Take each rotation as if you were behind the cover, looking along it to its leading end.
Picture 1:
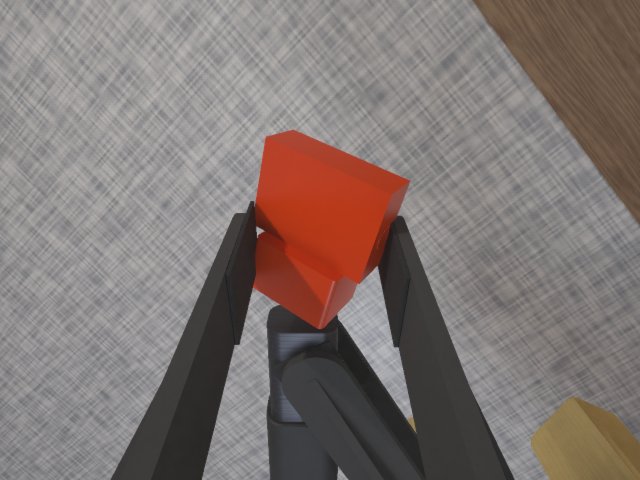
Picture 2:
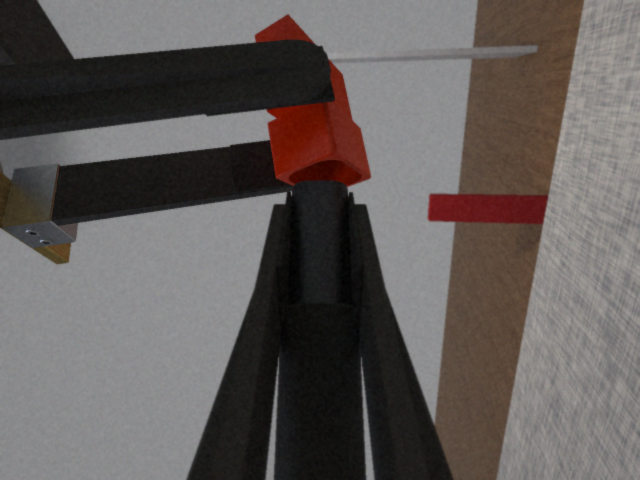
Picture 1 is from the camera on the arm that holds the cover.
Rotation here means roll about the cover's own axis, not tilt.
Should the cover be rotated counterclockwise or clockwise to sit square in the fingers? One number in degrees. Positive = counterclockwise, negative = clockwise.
32
